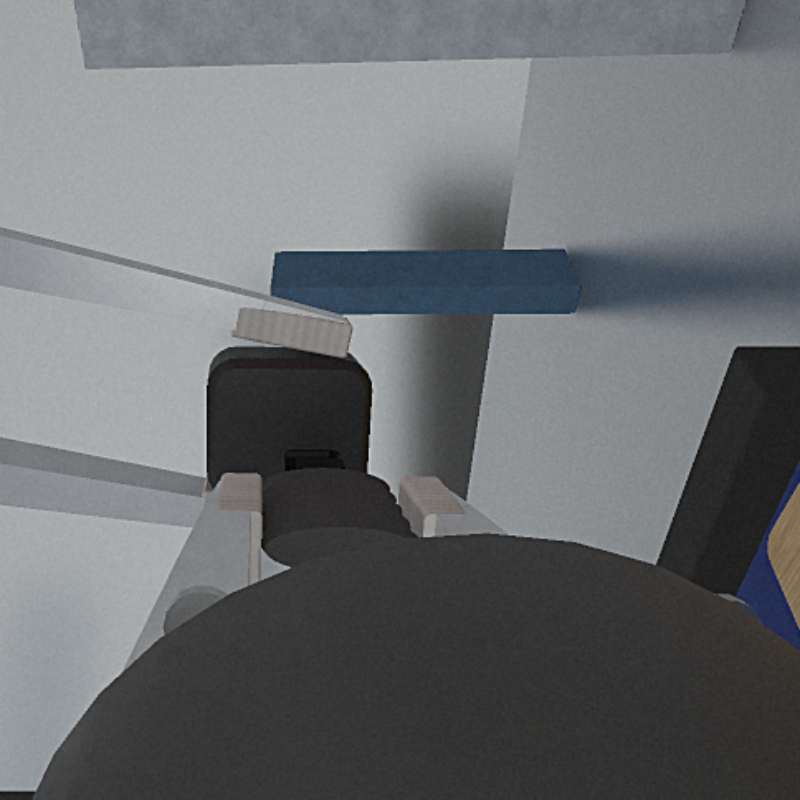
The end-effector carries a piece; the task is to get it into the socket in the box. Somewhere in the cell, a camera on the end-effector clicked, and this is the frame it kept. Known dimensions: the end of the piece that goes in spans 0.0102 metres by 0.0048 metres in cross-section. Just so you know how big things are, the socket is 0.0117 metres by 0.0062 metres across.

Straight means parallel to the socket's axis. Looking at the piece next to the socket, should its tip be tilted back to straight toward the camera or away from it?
Its tip should be tilted back toward the camera.

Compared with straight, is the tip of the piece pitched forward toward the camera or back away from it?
The tip is pitched back away from the camera.

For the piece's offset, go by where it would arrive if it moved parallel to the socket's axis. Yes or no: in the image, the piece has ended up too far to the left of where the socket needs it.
No

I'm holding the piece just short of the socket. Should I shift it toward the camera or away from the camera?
I should shift it toward the camera.
